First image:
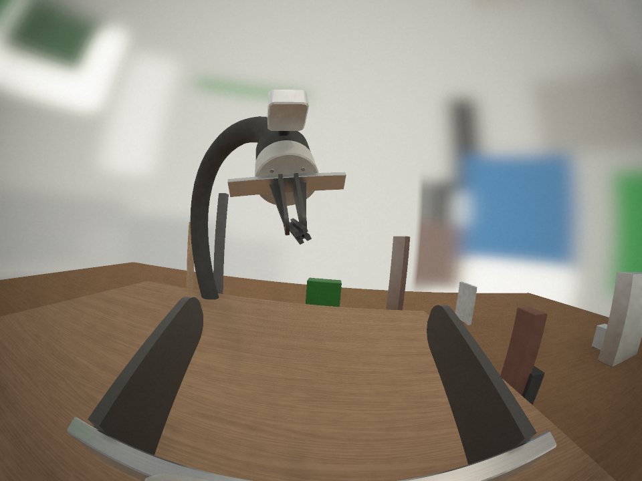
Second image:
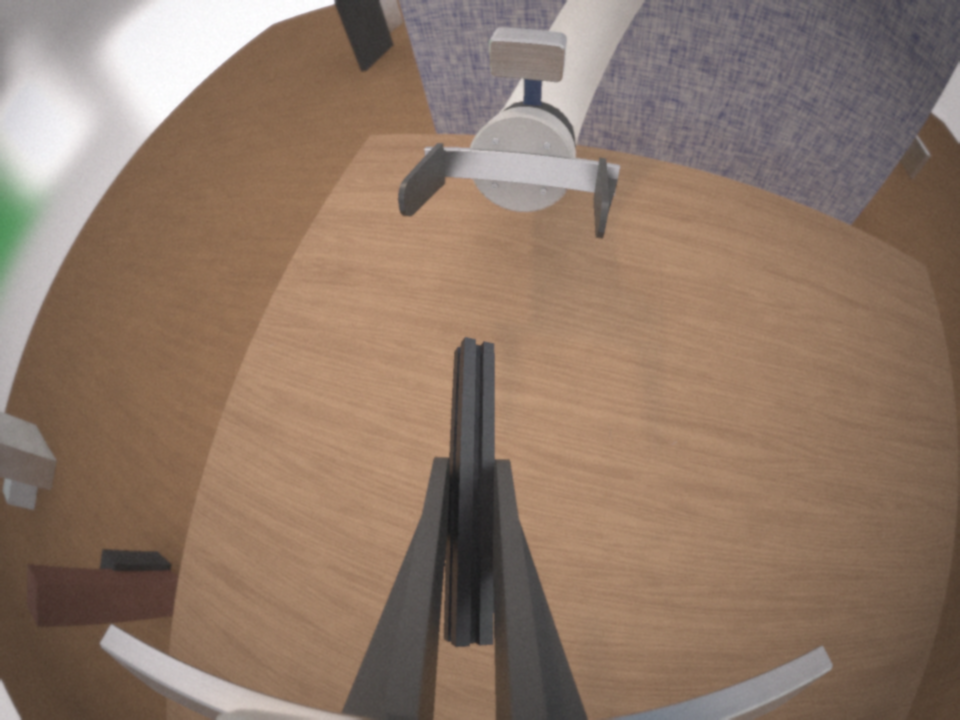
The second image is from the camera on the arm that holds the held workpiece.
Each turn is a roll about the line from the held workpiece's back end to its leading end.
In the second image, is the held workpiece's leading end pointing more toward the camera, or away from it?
Away

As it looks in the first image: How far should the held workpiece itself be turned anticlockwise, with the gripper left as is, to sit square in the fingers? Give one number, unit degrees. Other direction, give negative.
-21

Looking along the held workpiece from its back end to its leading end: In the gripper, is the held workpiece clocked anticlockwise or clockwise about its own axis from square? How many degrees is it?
21 degrees clockwise

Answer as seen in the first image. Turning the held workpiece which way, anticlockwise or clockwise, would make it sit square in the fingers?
Clockwise
